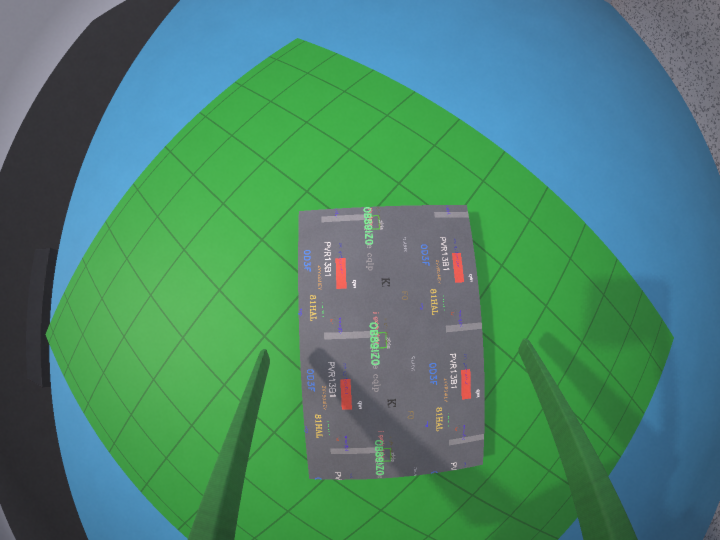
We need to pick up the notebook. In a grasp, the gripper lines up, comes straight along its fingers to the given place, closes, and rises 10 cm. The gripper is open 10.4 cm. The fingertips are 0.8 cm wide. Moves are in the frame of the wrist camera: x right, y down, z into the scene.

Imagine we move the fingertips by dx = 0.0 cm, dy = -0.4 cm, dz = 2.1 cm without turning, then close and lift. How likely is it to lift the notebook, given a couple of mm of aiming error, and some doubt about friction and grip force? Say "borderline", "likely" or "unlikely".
borderline
